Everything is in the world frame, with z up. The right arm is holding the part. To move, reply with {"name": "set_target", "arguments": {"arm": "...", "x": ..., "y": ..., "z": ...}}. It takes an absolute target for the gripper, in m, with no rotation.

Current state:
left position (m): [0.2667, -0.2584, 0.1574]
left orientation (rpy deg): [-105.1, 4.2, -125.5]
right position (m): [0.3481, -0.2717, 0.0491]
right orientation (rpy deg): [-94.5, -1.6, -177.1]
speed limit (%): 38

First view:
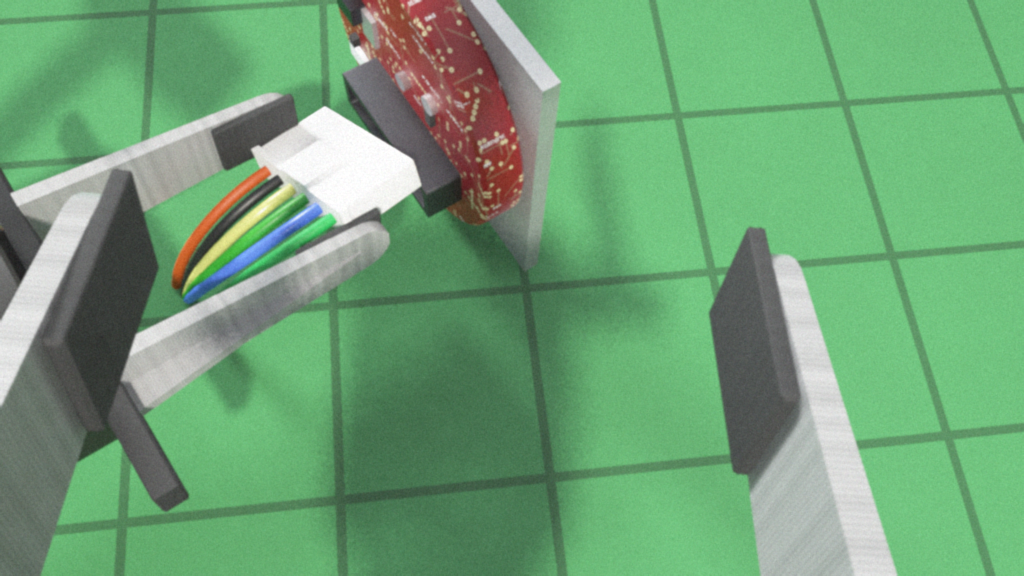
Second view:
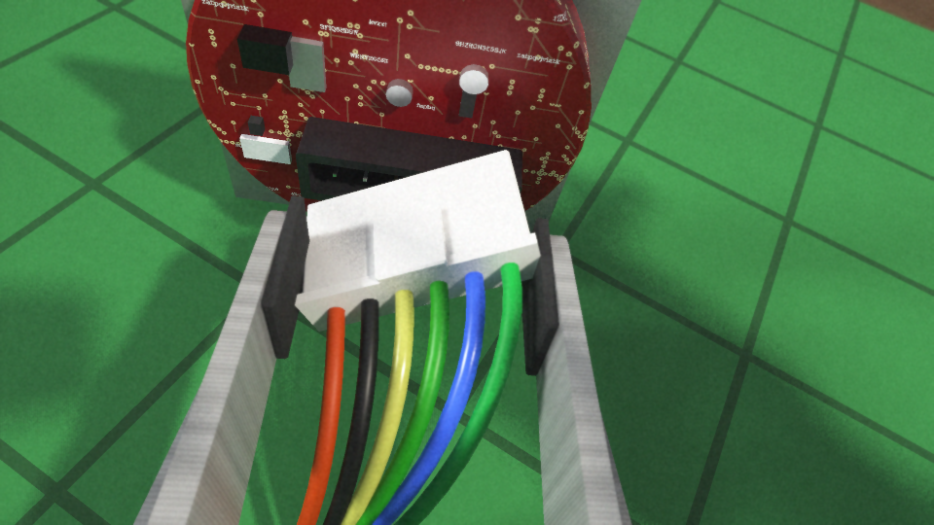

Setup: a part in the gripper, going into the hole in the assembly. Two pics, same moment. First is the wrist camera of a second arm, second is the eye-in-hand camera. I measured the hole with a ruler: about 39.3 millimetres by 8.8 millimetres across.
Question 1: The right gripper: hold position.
{"name": "set_target", "arguments": {"arm": "right", "x": 0.3481, "y": -0.2717, "z": 0.0491}}
